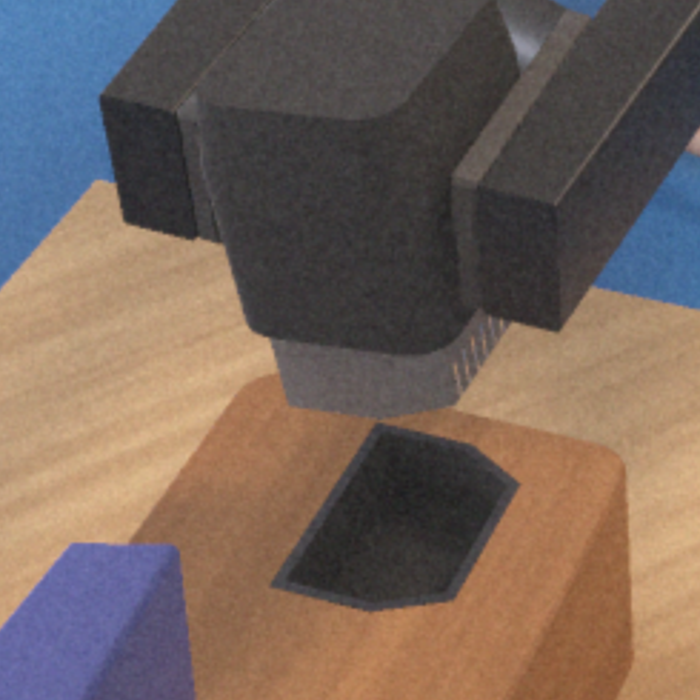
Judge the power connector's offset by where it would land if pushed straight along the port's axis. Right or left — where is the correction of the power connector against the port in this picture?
Left
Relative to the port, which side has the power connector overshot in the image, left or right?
Right
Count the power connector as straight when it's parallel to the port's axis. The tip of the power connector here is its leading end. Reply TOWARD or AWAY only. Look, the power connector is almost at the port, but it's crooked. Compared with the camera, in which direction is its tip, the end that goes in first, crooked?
TOWARD
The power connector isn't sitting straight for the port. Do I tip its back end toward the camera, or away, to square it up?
Toward
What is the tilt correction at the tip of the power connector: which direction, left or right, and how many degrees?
Left, 5°
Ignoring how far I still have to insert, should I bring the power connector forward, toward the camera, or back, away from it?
I should bring it back.
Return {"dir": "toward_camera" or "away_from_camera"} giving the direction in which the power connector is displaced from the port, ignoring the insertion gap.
{"dir": "toward_camera"}
